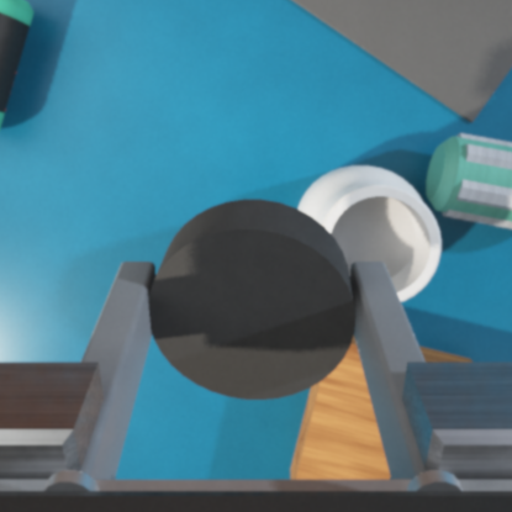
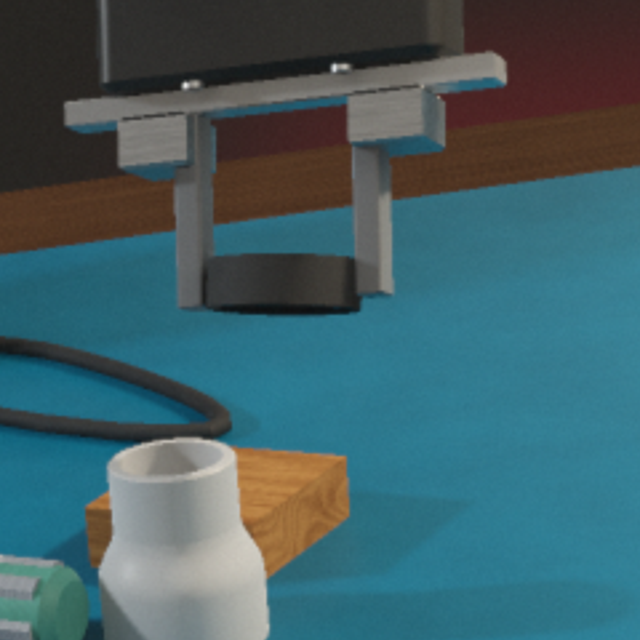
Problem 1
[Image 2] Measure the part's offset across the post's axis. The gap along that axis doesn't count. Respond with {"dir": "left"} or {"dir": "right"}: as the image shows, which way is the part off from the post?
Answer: {"dir": "right"}

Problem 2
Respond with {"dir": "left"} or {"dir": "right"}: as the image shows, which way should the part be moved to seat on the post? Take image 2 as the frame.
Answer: {"dir": "left"}

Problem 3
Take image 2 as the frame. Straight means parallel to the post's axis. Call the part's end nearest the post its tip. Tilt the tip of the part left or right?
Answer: Right

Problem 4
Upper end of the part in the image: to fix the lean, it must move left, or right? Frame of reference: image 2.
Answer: left

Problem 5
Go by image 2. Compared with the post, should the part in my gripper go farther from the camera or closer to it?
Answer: It should go farther from the camera.

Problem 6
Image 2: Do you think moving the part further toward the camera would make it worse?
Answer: Yes

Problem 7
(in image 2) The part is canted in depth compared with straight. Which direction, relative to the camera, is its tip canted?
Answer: Toward the camera

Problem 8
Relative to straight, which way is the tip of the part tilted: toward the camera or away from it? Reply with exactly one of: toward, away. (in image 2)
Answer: toward
